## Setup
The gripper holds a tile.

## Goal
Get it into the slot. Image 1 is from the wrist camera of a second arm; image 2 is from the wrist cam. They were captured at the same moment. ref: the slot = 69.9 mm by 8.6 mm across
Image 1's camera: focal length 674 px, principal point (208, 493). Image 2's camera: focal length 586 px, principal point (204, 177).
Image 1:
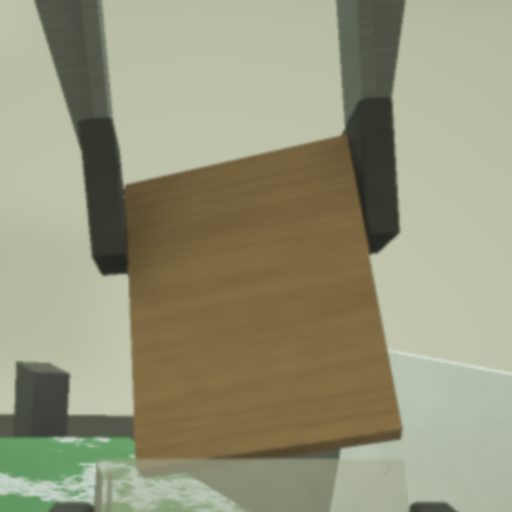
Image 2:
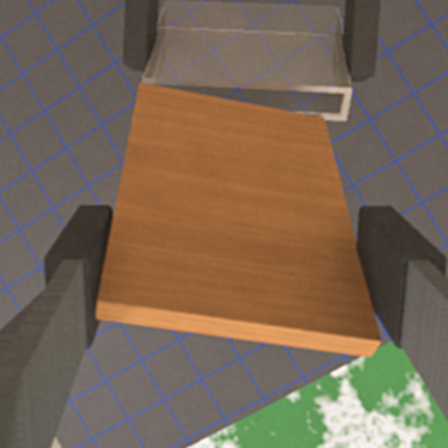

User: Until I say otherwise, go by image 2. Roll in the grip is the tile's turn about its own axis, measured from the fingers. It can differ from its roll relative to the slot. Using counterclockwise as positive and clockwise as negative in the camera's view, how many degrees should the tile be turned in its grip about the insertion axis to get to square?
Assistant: +11.6°

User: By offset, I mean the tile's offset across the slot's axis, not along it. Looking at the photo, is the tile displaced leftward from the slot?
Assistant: Yes

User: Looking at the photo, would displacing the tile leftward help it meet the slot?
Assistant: No

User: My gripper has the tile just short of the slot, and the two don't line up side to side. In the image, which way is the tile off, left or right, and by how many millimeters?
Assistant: Left, 4.7 mm

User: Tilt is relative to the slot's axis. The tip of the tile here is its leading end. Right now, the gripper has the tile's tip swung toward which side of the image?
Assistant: Left

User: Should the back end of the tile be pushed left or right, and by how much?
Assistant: Left, 4.3°

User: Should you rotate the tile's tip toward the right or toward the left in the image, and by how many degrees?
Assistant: Toward the right, 4.3°

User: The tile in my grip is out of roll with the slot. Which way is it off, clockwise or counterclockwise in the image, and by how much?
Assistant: Clockwise, by 11.9°.

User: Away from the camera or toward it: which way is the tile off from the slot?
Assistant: away

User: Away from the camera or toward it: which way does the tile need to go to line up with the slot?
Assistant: toward
